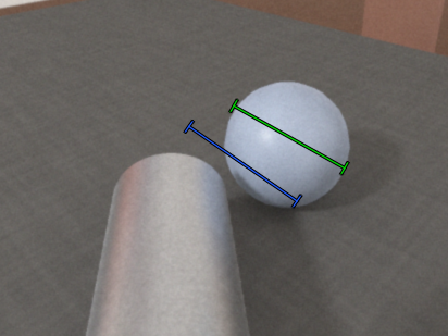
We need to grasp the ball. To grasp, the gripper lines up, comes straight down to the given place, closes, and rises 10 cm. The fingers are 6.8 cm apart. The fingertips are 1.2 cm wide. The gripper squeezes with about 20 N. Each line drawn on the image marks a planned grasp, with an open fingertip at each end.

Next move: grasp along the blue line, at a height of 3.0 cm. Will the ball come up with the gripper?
No
